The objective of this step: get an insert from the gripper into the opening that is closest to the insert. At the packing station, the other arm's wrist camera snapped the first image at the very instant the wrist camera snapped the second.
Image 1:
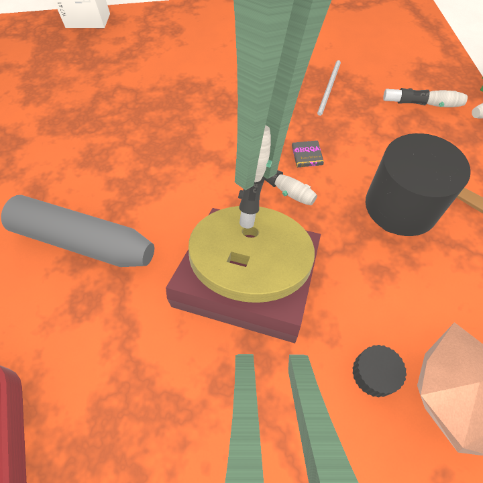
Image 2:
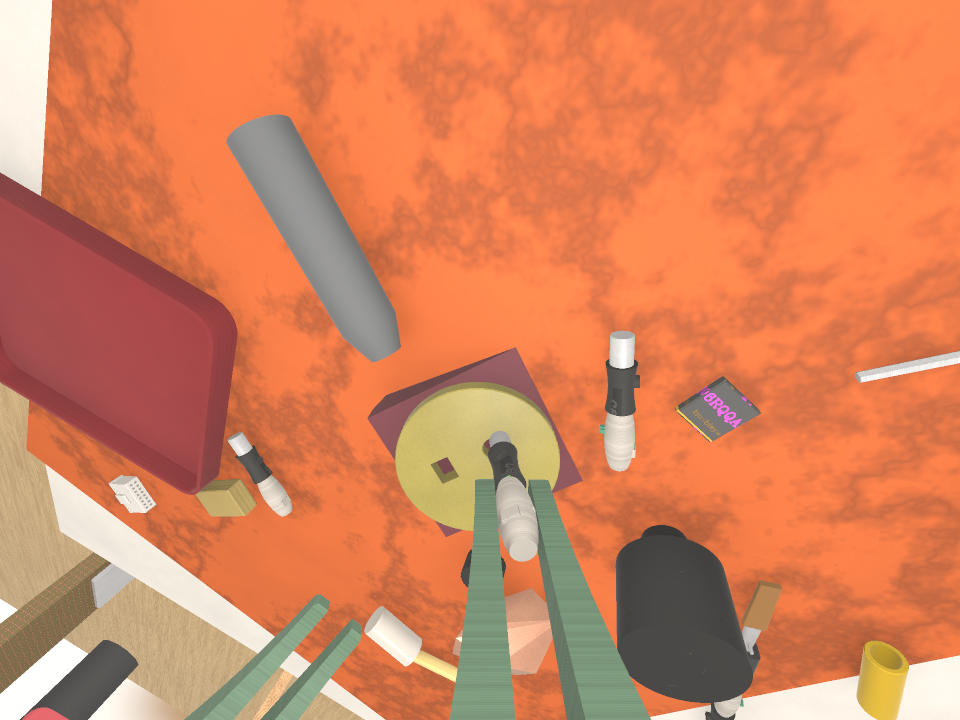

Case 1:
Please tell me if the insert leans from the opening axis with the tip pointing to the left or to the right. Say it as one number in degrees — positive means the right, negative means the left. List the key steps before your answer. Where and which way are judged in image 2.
Tip at (499, 439)
50 mm back along its center line: (518, 529)
If it were straight, that would be at (506, 529)
The difference has a component of 12.7 px to the right
At about 3.57 px/mm, that's 12.7 / 3.57 = 3.6 mm
Its rear end leans asin(3.6 / 50) = 4° that way, so its tip points to the left
Final answer: -4

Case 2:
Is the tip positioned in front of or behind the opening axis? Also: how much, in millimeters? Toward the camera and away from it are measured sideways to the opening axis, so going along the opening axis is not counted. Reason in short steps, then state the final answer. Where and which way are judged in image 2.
Image 2: tip at (499, 439), opening at (494, 448)
Image 1: tip at (246, 224), opening at (250, 231)
Let g be the gap along the axis, d the offset away from image 2's camera, and s the offset to the right in image 2
s ≈ 2.3 mm
In image 2 it looks -3.4 mm out along the axis: 0.52 g + 0.86 d - 0.01 s = -3.4
In image 1 it looks 4.0 mm out along the axis: 0.75 g - 0.38 d + 0.54 s = 4.0
Solving: g = 1.3 mm, d = -4.7 mm
Final answer: 4.7 mm in front

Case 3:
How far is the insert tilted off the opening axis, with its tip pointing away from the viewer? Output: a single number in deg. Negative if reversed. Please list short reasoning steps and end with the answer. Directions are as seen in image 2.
If it were straight, the insert would be seen about 30° from end-on
It's seen about 30° from end-on
Its rear end leans 30 - 30 = 0°
Final answer: 0

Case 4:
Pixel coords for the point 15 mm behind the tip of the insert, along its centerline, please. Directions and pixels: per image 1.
(250, 202)

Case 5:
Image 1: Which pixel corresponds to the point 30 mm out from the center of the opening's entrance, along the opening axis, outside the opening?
(255, 187)

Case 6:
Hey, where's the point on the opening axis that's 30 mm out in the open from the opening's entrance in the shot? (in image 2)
(496, 496)

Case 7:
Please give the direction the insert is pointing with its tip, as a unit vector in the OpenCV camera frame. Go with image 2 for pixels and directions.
[-0.06, -0.32, 0.95]

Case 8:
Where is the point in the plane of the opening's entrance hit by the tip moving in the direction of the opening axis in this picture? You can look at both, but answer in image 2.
(499, 438)

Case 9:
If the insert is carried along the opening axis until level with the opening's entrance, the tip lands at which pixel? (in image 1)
(246, 225)
